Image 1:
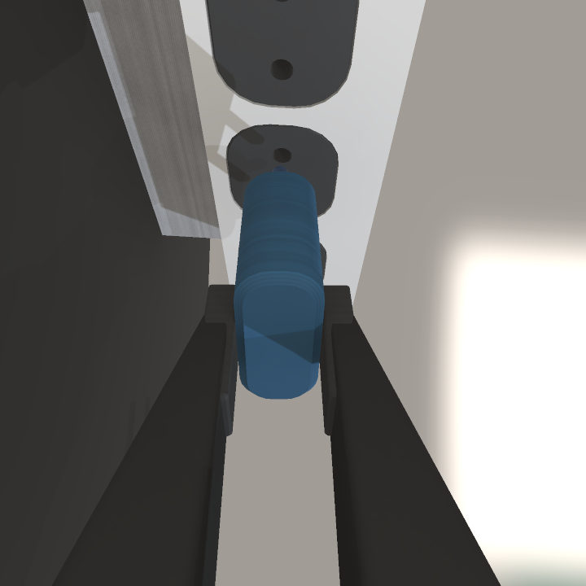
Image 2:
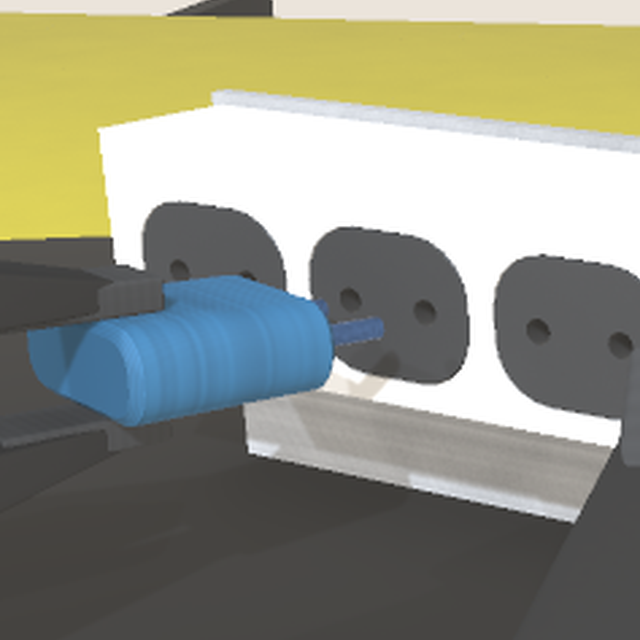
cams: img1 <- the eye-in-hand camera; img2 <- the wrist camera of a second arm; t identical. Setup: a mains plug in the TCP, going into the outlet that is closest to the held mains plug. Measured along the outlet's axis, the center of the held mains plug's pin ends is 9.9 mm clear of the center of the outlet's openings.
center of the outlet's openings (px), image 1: (282, 178)
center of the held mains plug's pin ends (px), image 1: (279, 201)
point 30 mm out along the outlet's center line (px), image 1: (273, 260)
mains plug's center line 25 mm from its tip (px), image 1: (279, 254)
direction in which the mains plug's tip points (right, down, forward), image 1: [-0.02, -0.68, 0.73]
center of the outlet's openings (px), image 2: (387, 306)
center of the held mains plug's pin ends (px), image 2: (351, 317)
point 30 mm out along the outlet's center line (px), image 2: (288, 346)
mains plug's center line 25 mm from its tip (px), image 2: (239, 336)
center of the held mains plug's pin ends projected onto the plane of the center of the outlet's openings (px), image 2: (382, 305)
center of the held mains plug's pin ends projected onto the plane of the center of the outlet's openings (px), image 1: (282, 176)
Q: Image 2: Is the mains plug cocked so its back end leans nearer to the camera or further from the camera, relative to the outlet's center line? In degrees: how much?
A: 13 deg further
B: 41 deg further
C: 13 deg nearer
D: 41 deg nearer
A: A
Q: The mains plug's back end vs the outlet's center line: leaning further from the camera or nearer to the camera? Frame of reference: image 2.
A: further
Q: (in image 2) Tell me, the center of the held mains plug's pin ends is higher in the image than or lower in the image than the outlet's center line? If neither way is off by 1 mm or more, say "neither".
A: neither
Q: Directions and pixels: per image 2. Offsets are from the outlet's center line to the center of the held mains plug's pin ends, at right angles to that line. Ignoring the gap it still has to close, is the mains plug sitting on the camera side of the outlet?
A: No
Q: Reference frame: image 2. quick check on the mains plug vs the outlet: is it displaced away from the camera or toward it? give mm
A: away from the camera, 1.1 mm
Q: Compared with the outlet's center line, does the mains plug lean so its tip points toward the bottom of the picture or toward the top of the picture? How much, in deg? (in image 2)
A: 11 deg down
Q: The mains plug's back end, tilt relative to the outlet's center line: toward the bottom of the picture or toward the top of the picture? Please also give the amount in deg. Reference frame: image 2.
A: 11 deg up
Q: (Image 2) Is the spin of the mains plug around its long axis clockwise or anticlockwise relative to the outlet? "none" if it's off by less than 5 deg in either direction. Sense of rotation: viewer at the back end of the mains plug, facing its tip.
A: none
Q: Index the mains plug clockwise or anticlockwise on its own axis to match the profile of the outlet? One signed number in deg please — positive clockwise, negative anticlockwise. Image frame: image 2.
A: 0
